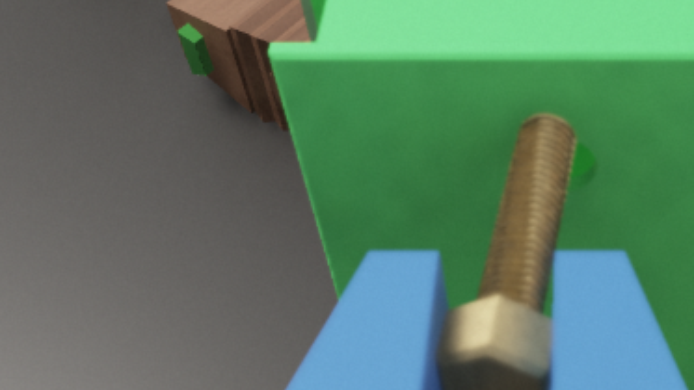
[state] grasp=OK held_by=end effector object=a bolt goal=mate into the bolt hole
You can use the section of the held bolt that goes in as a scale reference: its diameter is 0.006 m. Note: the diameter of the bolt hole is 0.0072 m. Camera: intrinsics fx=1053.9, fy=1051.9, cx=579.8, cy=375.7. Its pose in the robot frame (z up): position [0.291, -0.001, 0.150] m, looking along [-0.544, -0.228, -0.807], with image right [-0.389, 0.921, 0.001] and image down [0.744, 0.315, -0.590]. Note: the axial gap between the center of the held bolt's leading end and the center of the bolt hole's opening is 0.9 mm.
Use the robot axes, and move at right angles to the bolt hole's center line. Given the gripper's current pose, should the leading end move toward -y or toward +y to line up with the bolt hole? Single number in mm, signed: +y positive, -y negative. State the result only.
1.3

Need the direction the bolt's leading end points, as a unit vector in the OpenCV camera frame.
[0.13, -0.80, 0.59]

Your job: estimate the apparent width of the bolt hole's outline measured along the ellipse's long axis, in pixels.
69

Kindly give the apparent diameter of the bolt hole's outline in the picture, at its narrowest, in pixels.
52

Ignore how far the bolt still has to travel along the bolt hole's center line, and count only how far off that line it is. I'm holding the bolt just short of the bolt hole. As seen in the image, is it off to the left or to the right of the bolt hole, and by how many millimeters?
To the left, 1.6 mm

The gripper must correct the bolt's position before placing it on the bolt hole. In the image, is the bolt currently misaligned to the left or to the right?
To the left

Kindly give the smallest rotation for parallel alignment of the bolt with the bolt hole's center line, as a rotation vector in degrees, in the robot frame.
[0, 0, 7]

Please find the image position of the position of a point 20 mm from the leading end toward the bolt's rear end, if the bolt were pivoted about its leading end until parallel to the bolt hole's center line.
(543, 286)

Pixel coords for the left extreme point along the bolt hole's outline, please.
(528, 165)

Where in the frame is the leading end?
(547, 135)

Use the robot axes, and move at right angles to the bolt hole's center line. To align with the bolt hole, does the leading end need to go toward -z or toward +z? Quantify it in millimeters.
4.9 mm -z

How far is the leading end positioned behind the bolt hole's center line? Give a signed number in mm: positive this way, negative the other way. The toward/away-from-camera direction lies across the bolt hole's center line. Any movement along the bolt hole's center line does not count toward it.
-4.9

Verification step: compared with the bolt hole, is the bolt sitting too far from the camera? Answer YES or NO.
NO

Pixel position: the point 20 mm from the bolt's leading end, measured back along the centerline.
(514, 284)

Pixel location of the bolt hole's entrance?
(562, 166)

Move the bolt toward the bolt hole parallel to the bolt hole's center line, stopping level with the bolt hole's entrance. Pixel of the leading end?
(547, 129)

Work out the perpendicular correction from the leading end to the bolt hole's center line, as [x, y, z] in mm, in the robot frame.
[-0.6, 1.3, -4.9]

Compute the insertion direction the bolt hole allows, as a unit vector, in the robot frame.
[-0.92, -0.39, 0.00]

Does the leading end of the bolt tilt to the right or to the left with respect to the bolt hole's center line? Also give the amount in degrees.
7° right
